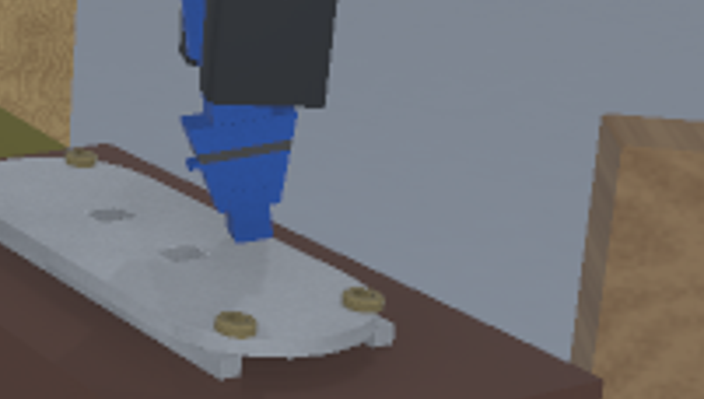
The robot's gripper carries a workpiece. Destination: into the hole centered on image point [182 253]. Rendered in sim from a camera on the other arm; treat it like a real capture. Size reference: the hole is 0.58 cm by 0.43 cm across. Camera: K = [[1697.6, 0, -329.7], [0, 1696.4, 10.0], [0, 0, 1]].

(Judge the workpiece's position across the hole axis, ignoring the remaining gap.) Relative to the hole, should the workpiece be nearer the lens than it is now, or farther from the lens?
Nearer
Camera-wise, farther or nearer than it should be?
Farther
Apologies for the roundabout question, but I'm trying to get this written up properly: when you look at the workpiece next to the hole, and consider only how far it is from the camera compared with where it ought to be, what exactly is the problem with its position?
It's too far from the camera
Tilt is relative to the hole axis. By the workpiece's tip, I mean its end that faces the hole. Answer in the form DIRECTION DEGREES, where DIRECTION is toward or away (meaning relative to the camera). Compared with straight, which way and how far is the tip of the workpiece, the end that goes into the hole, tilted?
away 7
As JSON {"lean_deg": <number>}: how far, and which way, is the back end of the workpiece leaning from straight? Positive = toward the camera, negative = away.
{"lean_deg": 7}
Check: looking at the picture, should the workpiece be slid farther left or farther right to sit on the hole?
Farther left
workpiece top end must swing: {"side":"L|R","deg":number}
{"side":"R","deg":9}
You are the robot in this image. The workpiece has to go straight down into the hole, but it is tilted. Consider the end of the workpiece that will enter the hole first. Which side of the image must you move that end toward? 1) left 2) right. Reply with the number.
1
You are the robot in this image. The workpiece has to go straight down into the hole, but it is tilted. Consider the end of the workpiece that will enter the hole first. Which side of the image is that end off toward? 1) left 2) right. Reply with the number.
2
